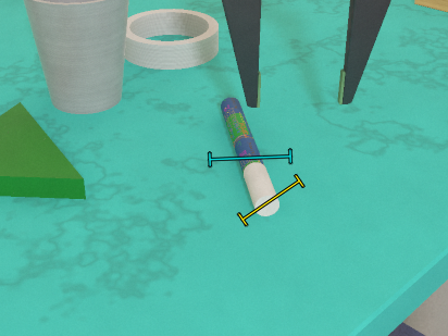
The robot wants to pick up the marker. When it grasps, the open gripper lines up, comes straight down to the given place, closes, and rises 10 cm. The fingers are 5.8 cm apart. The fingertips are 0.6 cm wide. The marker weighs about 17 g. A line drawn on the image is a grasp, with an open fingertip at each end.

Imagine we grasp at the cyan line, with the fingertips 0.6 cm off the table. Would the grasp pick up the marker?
Yes.
